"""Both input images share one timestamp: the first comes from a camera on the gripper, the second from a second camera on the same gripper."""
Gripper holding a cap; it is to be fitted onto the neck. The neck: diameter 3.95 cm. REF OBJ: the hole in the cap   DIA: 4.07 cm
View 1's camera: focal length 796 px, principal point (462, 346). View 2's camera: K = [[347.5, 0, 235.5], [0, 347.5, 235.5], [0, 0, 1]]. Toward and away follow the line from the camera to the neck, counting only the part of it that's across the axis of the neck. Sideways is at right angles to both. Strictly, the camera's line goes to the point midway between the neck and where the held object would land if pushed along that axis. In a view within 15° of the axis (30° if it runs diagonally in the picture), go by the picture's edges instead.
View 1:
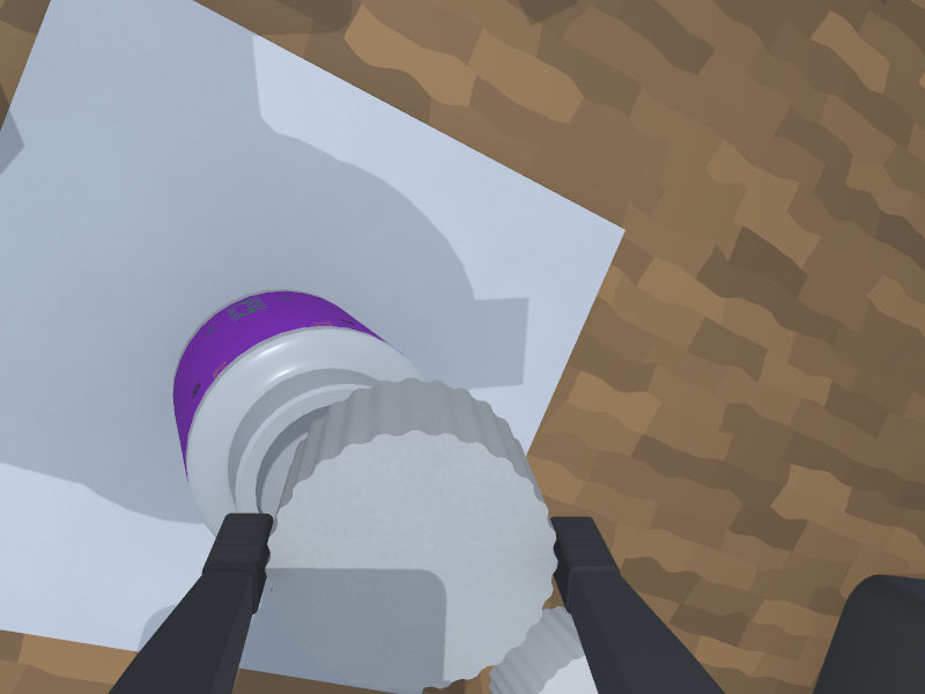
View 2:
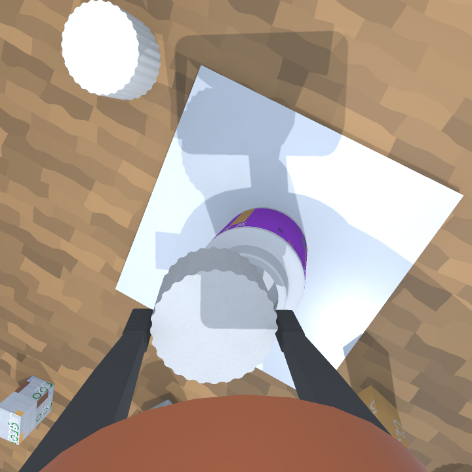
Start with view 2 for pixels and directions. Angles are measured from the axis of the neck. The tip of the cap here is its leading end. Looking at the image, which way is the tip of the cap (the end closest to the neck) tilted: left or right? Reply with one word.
left
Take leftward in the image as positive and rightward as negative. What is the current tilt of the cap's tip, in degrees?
15°
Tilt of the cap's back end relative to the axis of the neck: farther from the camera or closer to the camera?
Closer
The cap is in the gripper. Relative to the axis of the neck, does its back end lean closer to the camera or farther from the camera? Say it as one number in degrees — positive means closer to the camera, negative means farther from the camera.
9
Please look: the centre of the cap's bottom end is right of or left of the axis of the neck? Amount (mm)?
10.9 mm left
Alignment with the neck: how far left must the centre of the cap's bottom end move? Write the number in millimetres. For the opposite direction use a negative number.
-10.9
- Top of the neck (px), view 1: (341, 483)
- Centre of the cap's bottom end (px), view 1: (409, 493)
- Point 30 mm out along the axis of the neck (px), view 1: (387, 554)
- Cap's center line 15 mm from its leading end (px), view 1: (412, 531)
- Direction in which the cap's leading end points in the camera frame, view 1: [-0.09, -0.26, 0.96]
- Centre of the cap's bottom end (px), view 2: (213, 297)
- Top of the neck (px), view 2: (242, 295)
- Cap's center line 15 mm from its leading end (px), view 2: (214, 313)
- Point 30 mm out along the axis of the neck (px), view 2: (226, 330)
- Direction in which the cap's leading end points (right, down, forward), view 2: [-0.09, -0.26, 0.96]
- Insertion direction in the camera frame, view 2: [0.21, -0.27, 0.94]
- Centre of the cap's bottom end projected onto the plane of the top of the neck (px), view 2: (217, 290)
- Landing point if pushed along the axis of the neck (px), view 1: (398, 479)
